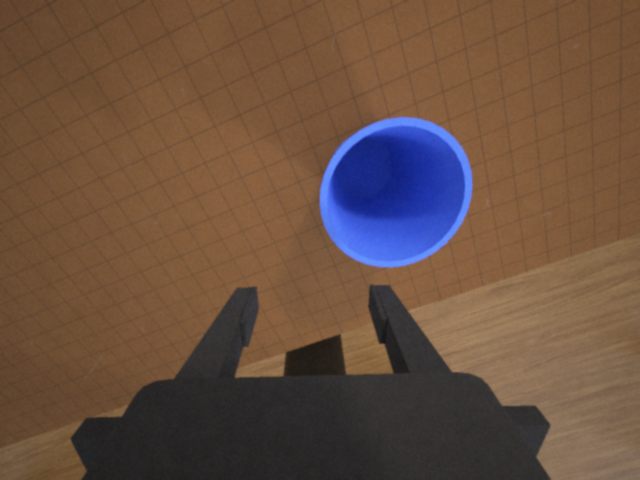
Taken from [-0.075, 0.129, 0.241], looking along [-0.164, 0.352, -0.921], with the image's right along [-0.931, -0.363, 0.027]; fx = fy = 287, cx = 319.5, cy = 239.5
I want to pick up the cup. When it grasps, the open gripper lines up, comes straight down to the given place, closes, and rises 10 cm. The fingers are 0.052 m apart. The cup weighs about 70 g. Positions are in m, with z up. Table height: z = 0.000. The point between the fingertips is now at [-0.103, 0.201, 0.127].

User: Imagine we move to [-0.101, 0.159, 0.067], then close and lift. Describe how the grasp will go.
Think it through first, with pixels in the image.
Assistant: Open fingertips: [291, 185] and [376, 184]
Their height above the table: 0.067 m
Way in: clear.
The fingers overlap it by 0.034 m from their tips.
Width at the pads: 0.006 m
Once gripped, the pads press on it about 5° from head-on.
Weight: about 70 g
Center of mass: [374, 179], 0.034 m horizontally from the middle of where it's gripped
The pads can hold that.
Answer: It's held firmly, and lifts cleanly.

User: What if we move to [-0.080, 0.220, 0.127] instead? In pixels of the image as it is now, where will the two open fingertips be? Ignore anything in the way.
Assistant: [200, 314] and [309, 312]

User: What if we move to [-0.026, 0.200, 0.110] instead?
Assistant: [106, 228] and [216, 227]
